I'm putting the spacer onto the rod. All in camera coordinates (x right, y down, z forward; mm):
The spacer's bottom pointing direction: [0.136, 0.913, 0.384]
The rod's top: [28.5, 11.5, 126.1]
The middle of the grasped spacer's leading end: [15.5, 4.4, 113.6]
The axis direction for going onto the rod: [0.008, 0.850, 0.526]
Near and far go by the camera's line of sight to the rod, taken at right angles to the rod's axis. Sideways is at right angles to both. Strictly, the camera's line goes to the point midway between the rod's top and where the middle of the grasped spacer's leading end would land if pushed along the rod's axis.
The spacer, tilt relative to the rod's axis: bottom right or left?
right
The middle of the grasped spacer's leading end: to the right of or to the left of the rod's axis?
left
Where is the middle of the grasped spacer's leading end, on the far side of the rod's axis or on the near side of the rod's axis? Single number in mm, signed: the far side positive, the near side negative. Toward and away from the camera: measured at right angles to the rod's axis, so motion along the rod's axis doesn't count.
-9.5
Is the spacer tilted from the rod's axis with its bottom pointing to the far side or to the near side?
near side
